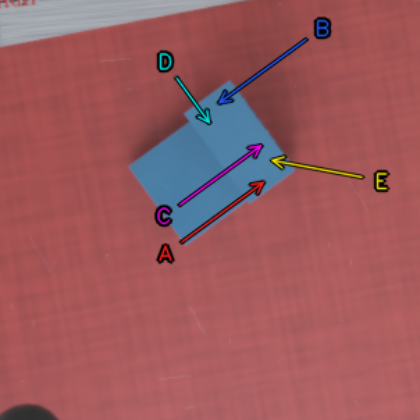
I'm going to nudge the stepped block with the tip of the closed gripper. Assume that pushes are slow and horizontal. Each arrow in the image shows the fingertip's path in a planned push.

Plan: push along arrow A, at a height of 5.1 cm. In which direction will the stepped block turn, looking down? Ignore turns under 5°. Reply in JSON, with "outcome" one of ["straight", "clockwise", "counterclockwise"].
{"outcome": "counterclockwise"}
